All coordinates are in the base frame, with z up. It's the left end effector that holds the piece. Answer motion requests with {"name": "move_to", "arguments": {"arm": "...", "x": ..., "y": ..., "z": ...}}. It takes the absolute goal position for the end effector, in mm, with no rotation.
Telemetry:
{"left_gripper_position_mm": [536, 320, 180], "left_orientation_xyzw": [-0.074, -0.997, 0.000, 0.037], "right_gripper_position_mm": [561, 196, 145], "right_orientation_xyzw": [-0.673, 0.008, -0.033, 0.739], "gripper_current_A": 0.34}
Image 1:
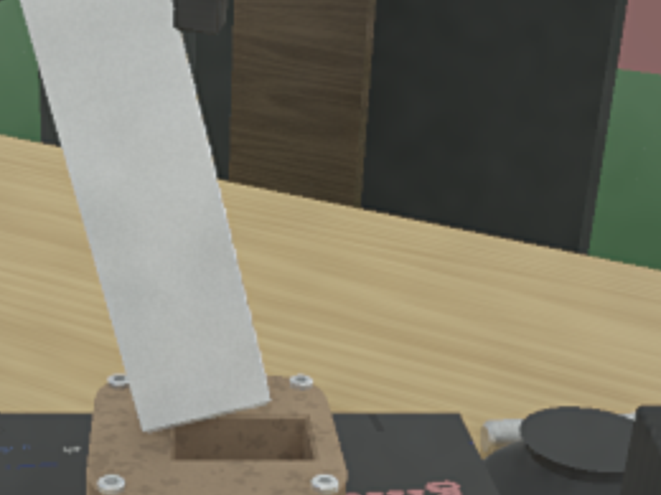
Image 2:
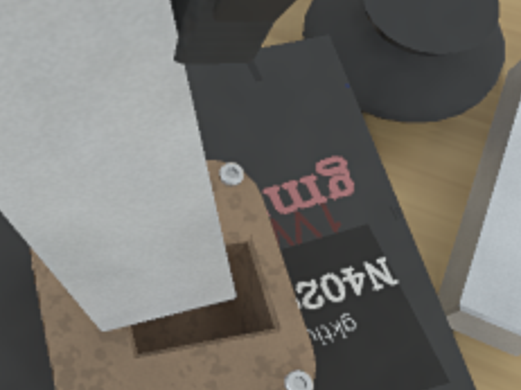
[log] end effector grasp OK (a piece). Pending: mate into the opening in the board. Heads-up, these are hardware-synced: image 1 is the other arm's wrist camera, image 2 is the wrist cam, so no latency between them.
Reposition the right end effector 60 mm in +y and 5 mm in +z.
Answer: {"name": "move_to", "arguments": {"arm": "right", "x": 561, "y": 256, "z": 150}}
